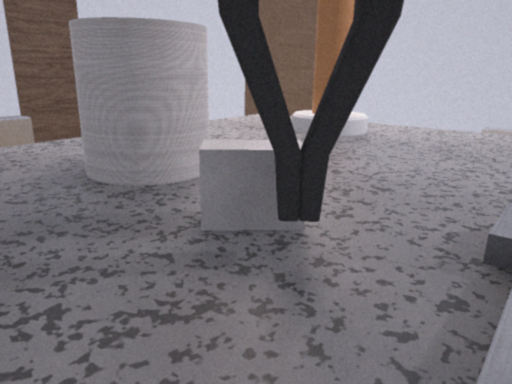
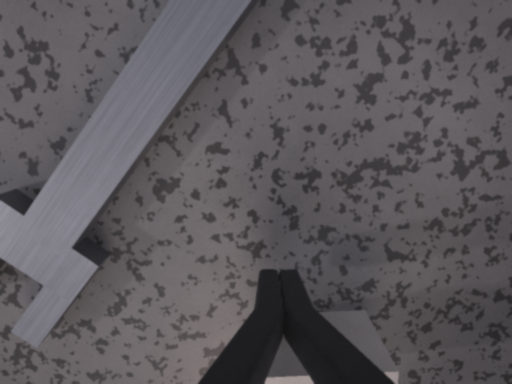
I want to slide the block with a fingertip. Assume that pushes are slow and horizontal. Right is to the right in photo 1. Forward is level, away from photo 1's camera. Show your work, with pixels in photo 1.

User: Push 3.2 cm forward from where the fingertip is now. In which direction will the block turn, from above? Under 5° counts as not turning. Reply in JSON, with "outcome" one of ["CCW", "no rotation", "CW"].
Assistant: Center of mass: (252, 183)
Path: (297, 215) to (291, 191)
Looking along the push, its line passes 1.8 cm right of the center of mass.
Pushing on the right turns it counterclockwise.
Answer: {"outcome": "CCW"}
